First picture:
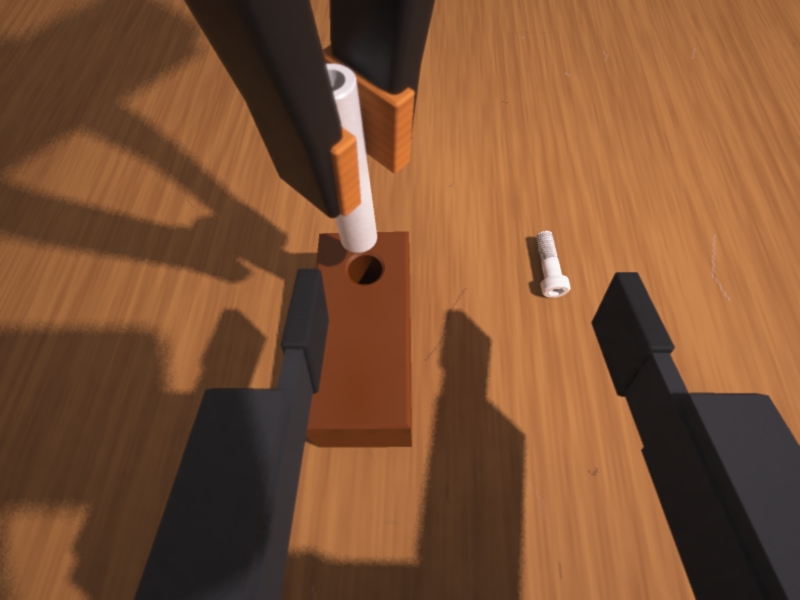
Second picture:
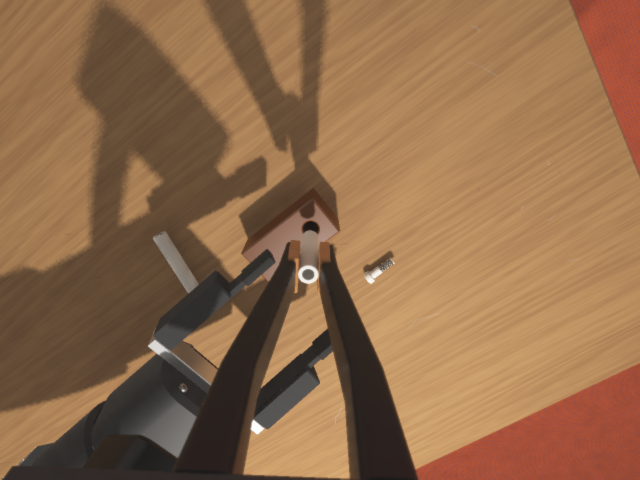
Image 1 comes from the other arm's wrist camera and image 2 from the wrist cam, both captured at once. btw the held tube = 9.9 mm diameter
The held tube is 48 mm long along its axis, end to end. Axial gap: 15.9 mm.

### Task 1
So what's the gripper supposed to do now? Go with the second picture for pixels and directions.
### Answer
It's lined up and straight, so push it straight in.
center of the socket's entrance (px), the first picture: (364, 268)
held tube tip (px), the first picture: (358, 237)
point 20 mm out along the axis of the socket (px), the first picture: (357, 228)
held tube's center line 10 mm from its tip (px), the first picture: (354, 214)
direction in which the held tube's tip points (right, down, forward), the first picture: [0.03, 0.46, 0.89]
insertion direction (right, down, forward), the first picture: [0.04, 0.46, 0.89]
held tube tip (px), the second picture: (310, 238)
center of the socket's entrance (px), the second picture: (310, 229)
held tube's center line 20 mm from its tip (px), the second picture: (309, 251)
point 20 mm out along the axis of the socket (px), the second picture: (310, 240)
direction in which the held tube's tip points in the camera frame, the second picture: [-0.01, -0.37, 0.93]
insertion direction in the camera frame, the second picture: [0.00, -0.37, 0.93]
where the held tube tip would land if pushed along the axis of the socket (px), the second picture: (310, 229)
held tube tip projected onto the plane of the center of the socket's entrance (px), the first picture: (364, 268)
